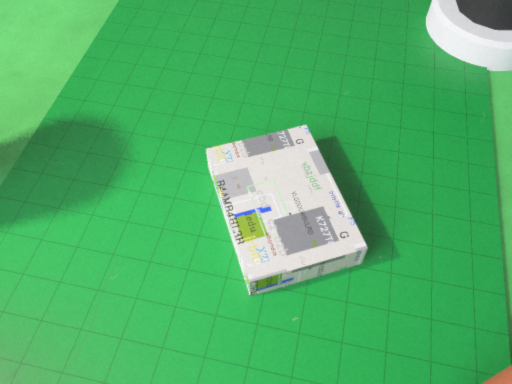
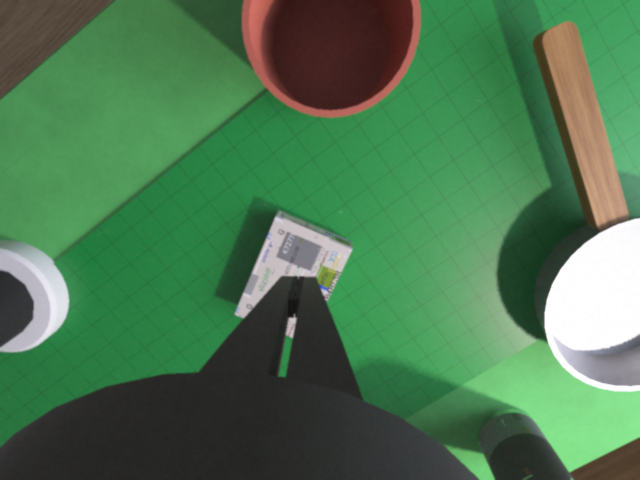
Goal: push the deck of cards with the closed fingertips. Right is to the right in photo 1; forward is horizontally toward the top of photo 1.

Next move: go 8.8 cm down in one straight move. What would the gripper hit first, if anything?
Nothing
